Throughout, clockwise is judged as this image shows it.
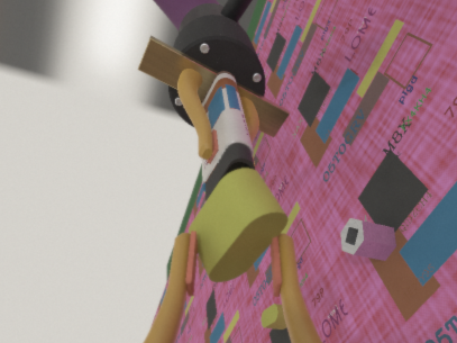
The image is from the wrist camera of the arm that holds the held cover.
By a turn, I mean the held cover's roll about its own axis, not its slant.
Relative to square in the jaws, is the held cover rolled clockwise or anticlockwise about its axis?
Clockwise

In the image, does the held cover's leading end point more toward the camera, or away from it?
Away

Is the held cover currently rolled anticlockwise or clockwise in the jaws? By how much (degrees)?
Clockwise, 33°
